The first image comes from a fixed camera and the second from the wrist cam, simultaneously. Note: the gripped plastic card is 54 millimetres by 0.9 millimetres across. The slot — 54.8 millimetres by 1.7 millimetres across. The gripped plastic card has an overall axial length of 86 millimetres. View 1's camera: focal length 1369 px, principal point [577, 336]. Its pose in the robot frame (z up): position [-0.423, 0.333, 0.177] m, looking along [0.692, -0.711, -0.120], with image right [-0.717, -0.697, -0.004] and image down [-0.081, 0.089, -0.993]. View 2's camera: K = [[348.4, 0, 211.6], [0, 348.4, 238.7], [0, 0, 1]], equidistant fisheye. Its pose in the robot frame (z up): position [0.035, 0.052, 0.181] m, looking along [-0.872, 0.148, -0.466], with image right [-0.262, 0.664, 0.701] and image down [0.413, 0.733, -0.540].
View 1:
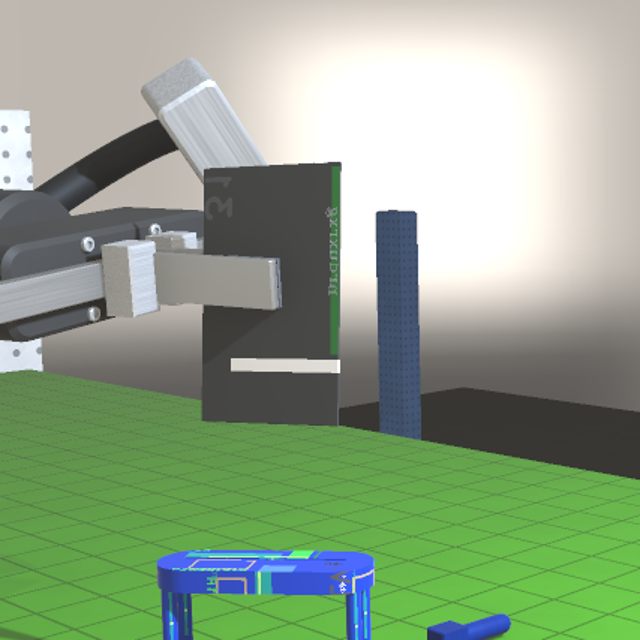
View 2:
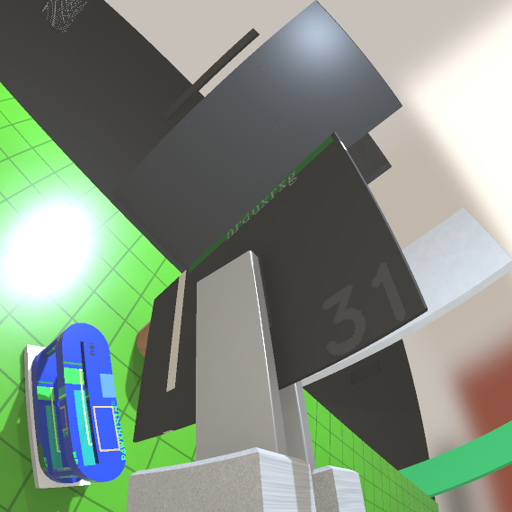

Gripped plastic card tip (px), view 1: [268, 423]
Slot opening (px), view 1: [265, 558]
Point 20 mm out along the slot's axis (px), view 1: [263, 500]
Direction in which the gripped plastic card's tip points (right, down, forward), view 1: [-0.01, 1.00, -0.01]
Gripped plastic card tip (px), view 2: [144, 364]
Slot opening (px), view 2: [87, 400]
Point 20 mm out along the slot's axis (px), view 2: [111, 389]
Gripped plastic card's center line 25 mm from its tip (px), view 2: [187, 334]
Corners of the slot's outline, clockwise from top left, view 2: [80, 342], [83, 343], [98, 461], [95, 462]
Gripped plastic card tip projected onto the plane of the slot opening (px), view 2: [83, 395]
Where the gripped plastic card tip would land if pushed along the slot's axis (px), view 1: [273, 557]
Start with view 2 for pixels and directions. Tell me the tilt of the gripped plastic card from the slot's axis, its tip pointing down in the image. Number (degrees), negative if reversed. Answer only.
3
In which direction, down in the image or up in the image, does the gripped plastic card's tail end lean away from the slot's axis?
Up
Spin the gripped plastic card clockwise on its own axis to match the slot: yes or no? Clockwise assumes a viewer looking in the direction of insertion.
No
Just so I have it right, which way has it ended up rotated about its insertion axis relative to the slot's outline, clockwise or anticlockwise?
Clockwise
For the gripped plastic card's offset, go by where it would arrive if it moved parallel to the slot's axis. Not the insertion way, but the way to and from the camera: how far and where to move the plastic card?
0.9 mm farther from the camera
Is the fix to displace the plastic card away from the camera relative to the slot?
Yes
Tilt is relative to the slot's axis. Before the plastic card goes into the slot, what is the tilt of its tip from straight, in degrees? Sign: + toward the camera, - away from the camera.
-6°
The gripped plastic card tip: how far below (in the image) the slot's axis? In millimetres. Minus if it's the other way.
-2.7
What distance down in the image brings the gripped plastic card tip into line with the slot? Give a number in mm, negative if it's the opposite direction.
2.7
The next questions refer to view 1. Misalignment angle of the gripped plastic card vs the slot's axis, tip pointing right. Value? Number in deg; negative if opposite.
-2
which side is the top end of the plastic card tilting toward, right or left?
right
